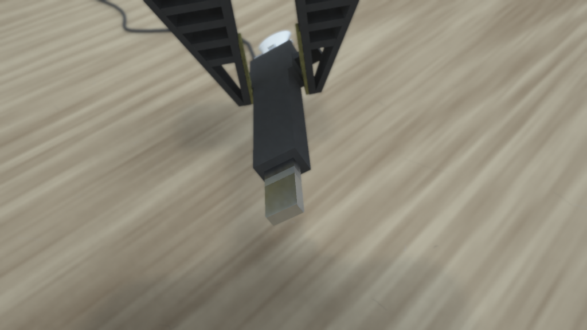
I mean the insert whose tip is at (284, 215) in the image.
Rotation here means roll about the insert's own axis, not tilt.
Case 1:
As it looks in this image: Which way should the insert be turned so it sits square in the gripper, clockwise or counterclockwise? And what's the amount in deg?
Clockwise, 22 degrees
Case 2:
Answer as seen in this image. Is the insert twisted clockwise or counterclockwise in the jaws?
Counterclockwise
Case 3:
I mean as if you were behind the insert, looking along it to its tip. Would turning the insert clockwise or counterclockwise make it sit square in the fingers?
Counterclockwise
